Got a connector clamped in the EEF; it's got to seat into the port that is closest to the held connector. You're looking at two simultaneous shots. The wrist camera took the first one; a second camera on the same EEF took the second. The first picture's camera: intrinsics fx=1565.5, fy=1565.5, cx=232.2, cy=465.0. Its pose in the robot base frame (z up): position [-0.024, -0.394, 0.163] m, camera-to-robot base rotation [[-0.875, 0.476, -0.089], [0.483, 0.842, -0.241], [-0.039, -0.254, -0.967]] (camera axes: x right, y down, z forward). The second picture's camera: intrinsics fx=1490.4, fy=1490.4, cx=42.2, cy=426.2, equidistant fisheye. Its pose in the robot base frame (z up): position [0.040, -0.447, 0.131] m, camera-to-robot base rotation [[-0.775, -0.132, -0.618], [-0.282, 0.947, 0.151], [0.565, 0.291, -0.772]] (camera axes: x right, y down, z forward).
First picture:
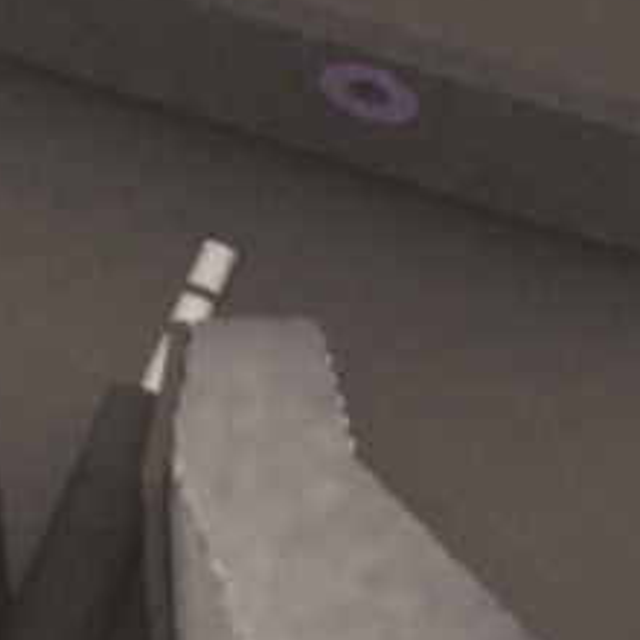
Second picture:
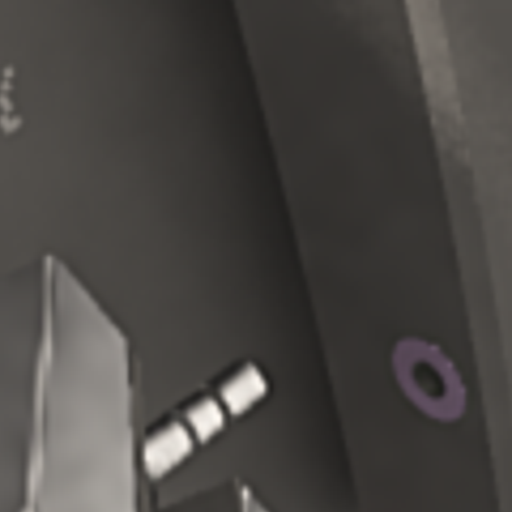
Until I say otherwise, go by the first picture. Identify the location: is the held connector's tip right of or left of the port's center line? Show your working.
Tip at [221, 248], port at [368, 92]
Gap along the axis ≈ 13.6 mm
Pushed straight in, it lands at [280, 96]
Its miss has a component of 81.1 px left
Scale that way ≈ 12.95 px/mm
Offset = 81.1 / 12.95 = 6.3 mm
Answer: Left
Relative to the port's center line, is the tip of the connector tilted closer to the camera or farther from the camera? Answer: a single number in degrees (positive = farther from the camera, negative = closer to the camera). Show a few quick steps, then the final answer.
If it were straight, the connector would be seen about 70° from end-on
It's seen about 66° from end-on
Its back end leans 70 - 66 = 4° closer to the camera, so its tip points farther from the camera
Answer: 4
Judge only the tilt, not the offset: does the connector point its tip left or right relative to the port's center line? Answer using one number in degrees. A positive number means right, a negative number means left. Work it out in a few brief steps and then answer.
Tip at [221, 248]
30 mm back along its center line: [68, 602]
If it were straight, that would be at [80, 611]
The difference has a component of 13.0 px left
At about 13.88 px/mm, that's 13.0 / 13.88 = 0.9 mm
Its back end leans asin(0.9 / 30) = 2° that way, so its tip points right
Answer: 2
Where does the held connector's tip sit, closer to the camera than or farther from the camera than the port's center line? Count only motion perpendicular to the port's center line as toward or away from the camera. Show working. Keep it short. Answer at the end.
The first picture: tip at [221, 248], port at [368, 92]
The second picture: tip at [251, 376], port at [428, 379]
Let g be the gap along the axis, d the offset away from the first picture's camera, and s the offset to the right in the first picture
s ≈ -6.3 mm
In the first picture it looks 14.7 mm out along the axis: 0.89 g + 0.46 d + 0.01 s = 14.7
In the second picture it looks -8.6 mm across the axis (down is positive): -0.78 d + 0.63 s = -8.6
Solving: g = 13.5 mm, d = 5.9 mm
Answer: Farther
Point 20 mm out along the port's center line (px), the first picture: [280, 329]
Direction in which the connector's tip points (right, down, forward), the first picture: [0.36, -0.89, 0.29]
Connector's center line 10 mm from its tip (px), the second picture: [161, 445]
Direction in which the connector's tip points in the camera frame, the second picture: [0.73, -0.53, 0.43]
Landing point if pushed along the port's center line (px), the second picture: [369, 291]
